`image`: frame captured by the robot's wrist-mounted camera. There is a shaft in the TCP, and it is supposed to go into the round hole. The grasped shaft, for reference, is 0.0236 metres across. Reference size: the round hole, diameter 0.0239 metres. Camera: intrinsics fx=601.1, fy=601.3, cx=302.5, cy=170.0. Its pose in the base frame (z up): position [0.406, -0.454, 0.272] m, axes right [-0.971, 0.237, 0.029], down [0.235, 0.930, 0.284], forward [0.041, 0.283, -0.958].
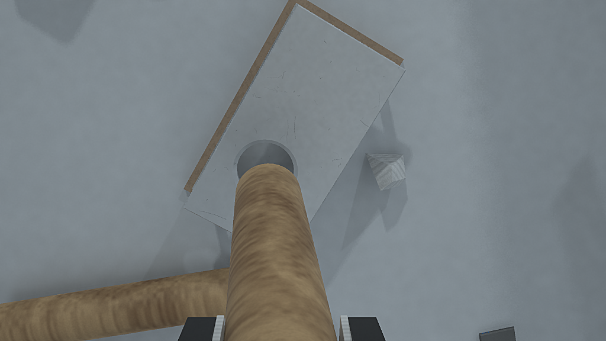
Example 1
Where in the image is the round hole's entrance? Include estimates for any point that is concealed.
[265, 171]
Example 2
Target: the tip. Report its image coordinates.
[268, 194]
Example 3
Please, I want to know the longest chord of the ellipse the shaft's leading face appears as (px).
65
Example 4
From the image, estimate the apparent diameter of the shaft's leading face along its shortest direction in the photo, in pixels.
61
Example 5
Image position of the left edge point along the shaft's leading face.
[235, 192]
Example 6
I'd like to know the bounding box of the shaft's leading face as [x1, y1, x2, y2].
[235, 163, 300, 225]
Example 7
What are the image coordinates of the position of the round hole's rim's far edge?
[262, 198]
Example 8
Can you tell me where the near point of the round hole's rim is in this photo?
[267, 143]
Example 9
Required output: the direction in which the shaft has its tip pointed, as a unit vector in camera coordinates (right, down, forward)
[-0.08, -0.29, 0.95]
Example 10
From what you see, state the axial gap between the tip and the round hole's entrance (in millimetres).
34
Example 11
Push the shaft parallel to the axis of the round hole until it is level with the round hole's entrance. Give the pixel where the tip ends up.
[270, 168]
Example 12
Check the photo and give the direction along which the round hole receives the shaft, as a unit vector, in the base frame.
[0.00, 0.00, -1.00]
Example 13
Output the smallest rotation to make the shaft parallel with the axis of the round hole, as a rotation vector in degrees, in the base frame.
[1, 3, 0]
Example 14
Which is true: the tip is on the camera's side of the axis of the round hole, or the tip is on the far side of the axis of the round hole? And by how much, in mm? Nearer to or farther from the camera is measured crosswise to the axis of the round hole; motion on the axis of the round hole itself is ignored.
1 mm to the camera's side
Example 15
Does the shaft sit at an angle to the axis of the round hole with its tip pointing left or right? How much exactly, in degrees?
3 deg left
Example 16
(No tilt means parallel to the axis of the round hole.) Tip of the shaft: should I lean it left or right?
Right.
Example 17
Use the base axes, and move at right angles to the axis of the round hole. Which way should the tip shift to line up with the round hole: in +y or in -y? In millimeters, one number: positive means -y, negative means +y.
-1
